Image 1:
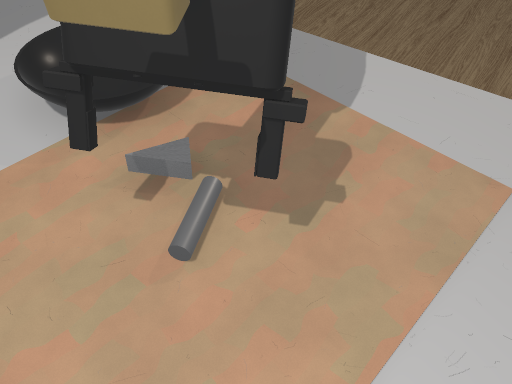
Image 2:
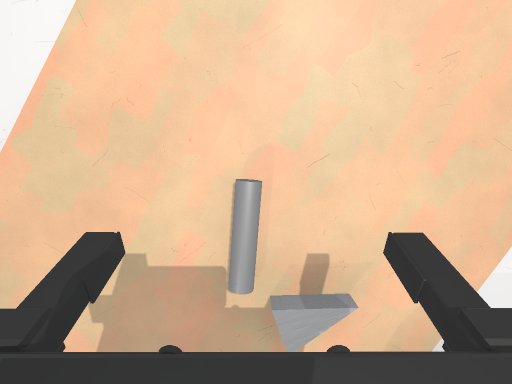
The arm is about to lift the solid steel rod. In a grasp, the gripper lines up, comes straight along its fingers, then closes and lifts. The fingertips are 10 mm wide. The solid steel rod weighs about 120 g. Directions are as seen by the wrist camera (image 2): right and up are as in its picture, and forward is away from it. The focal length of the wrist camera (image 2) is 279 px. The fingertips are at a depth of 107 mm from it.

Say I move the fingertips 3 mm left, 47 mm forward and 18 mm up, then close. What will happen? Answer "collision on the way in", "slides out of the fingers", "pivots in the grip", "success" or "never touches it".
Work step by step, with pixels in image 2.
Open fingertips: [158, 194] and [340, 194]
Their height above the table: 27 mm
Way in: clear.
Between the pads: nothing. They close 10 mm short of it.
Answer: never touches it
